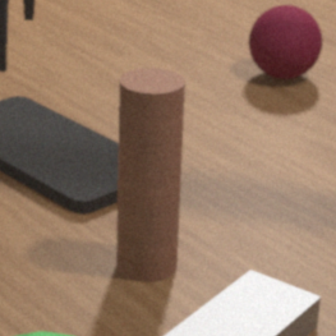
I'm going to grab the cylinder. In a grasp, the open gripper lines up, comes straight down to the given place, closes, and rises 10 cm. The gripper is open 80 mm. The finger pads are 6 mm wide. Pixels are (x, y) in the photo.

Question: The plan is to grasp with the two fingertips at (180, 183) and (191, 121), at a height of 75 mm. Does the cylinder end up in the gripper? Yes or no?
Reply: No
